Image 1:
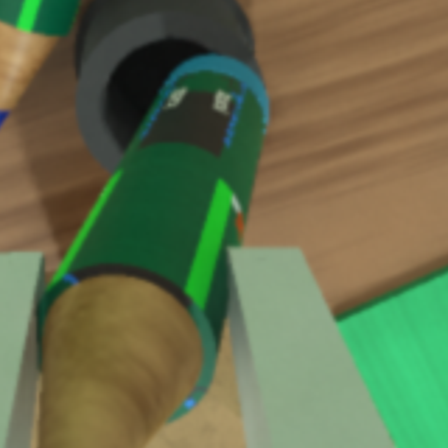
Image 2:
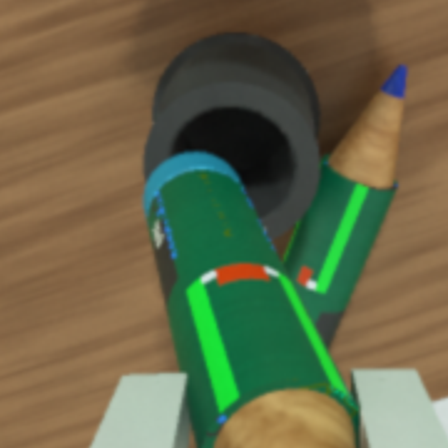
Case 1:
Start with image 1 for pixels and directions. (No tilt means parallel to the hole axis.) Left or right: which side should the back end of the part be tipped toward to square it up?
Right

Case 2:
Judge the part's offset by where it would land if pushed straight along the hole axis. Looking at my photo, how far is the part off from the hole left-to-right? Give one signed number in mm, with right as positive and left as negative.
+7.1 mm

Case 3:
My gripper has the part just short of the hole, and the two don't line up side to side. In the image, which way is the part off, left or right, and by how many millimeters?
Right, 7.1 mm

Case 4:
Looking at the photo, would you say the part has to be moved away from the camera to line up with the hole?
Yes

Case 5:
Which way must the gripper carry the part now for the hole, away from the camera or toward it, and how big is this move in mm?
Away from the camera, 1.0 mm.

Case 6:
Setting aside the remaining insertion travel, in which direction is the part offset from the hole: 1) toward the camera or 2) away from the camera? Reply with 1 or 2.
1
